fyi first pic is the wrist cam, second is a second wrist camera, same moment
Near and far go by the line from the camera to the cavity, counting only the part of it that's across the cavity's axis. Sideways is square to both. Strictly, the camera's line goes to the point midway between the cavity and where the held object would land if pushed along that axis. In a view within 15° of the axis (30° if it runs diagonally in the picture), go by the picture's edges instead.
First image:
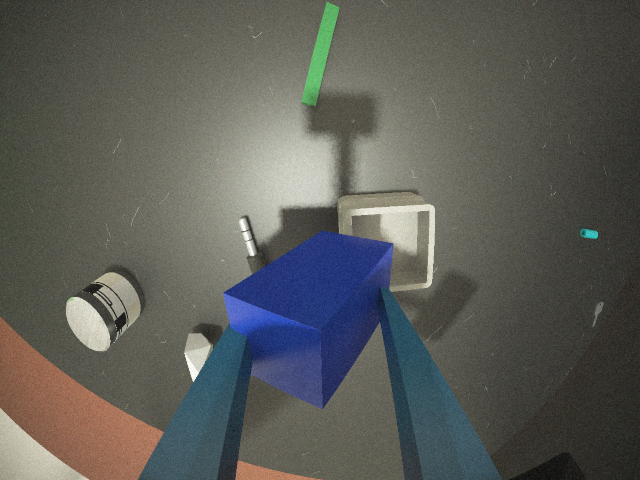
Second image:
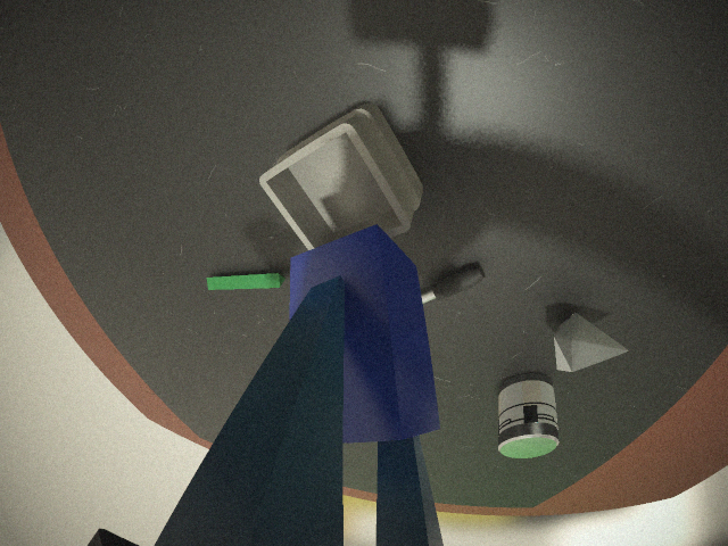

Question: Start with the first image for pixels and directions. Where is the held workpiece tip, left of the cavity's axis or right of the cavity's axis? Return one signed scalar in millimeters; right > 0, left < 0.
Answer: -24.9

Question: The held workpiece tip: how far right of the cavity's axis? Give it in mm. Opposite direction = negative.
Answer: -24.9

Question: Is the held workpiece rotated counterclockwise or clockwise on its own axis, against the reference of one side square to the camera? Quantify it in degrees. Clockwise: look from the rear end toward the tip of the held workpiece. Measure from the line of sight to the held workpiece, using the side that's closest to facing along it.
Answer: 35.7 deg counterclockwise

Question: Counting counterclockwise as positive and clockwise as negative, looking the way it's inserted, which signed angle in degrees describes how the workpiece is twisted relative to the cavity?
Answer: -4.7°

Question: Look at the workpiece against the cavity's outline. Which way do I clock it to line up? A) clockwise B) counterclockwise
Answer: B

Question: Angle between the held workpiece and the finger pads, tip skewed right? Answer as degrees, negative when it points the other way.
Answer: 29.7
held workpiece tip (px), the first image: (355, 271)
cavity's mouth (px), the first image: (392, 251)
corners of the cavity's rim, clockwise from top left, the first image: (351, 215), (429, 210), (426, 282), (355, 290)
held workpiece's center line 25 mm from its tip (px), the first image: (335, 292)
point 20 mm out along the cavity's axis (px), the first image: (400, 263)
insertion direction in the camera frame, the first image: [0.00, -0.29, 0.96]
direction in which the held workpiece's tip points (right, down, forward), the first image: [0.50, -0.33, 0.80]
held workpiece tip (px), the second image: (356, 261)
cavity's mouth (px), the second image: (331, 201)
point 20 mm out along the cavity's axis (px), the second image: (316, 222)
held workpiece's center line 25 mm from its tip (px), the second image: (361, 314)
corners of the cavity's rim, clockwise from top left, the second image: (265, 181), (345, 132), (402, 225), (320, 257)
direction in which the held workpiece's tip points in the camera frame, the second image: [-0.08, -0.89, 0.45]
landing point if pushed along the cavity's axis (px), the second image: (365, 241)
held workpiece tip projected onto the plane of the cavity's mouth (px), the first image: (351, 260)

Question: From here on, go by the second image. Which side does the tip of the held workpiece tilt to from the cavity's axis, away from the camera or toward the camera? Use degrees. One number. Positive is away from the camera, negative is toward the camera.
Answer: -14.8
